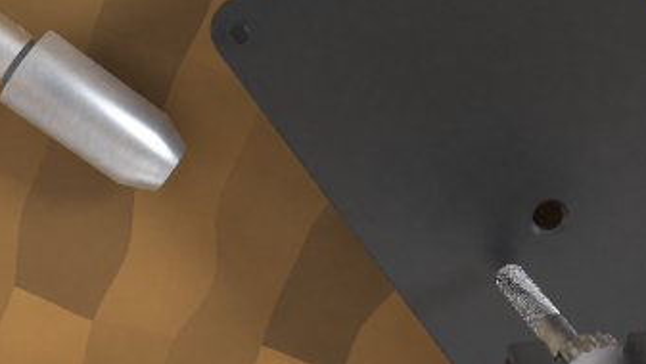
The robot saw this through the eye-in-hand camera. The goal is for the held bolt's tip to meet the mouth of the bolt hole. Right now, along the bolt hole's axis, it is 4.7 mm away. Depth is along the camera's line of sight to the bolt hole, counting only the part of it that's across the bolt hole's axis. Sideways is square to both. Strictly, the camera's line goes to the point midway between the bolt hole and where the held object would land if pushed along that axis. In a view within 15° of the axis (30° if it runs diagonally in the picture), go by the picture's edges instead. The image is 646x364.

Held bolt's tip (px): (508, 276)
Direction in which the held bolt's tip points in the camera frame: [-0.29, -0.48, 0.83]

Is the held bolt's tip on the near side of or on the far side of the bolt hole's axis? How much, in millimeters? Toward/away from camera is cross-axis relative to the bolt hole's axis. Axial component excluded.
Far side, 6.2 mm

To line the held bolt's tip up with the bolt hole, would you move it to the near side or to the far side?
Near side
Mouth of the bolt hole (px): (549, 217)
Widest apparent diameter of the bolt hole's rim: 31 px
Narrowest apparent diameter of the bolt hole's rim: 28 px

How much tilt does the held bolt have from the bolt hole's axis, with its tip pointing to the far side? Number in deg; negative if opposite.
-10

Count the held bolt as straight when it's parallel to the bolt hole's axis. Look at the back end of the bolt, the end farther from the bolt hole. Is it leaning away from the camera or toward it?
Away
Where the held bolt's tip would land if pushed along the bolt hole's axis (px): (505, 266)
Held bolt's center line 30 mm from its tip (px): (574, 355)

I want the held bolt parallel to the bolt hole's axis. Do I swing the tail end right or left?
Left
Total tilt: 15 degrees
